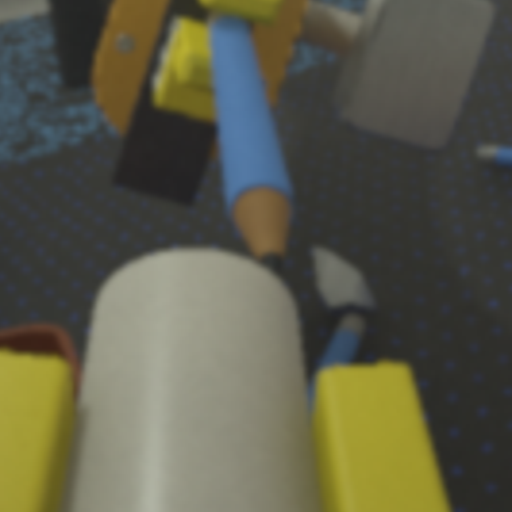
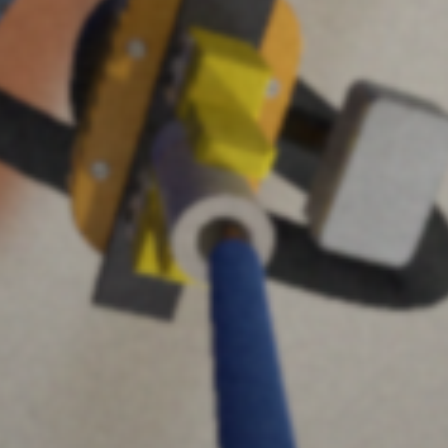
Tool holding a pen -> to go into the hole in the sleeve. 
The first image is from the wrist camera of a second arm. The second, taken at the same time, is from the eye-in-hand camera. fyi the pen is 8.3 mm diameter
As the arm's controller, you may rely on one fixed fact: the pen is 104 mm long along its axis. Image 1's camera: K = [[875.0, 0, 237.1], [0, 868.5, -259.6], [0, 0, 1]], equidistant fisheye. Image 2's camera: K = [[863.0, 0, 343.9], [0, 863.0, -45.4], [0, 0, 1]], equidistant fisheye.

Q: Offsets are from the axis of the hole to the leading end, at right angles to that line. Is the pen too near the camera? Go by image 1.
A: No

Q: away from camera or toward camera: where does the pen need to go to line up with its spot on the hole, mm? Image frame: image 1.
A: toward camera, 3.6 mm

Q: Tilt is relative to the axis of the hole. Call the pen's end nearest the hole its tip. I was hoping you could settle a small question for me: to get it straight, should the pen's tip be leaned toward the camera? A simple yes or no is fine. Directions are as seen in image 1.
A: No

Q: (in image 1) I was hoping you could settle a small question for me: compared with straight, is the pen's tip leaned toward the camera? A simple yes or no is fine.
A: Yes

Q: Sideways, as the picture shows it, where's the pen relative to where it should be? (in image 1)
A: Too far right

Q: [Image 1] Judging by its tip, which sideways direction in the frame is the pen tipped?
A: Right

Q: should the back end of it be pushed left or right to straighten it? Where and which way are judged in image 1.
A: right
